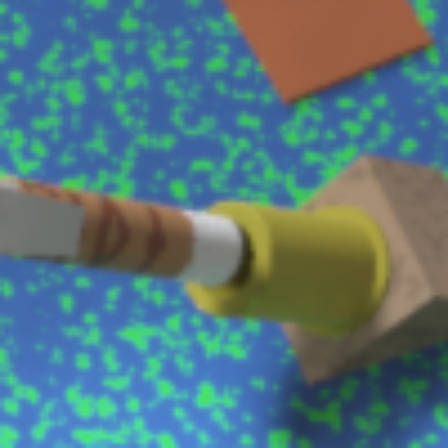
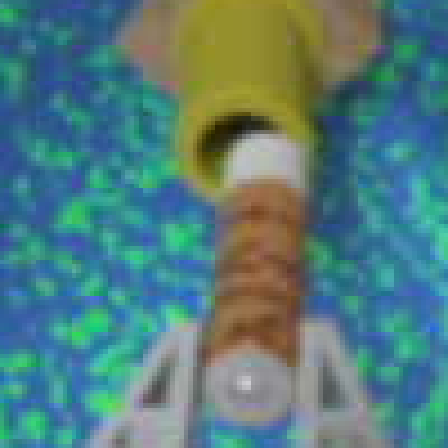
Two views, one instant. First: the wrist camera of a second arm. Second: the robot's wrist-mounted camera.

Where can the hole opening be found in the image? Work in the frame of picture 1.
(224, 259)
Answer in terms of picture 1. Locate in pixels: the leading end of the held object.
(217, 251)
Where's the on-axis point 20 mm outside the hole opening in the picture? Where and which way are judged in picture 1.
(138, 250)
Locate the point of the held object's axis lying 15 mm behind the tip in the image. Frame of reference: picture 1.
(149, 240)
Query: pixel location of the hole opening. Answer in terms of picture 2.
(242, 152)
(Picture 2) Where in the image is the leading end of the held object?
(267, 168)
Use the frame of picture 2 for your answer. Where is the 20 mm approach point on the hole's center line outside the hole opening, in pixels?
(238, 241)
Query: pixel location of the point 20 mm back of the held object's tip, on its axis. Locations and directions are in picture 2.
(259, 257)
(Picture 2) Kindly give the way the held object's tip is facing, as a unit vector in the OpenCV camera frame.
[0.00, -0.49, 0.87]
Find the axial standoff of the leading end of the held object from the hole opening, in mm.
6.1
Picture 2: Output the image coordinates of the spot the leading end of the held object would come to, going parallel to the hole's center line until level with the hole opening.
(268, 143)
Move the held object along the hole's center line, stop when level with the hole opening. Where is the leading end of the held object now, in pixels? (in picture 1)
(242, 254)
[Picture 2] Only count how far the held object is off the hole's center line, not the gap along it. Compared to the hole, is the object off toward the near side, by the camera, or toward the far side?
Toward the near side, 1.5 mm.
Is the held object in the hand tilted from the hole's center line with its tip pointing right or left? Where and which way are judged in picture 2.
Right
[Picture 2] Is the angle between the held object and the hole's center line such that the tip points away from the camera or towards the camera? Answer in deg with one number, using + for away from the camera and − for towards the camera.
2
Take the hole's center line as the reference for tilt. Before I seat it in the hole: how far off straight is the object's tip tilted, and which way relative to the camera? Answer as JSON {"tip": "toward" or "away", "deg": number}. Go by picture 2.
{"tip": "away", "deg": 2}
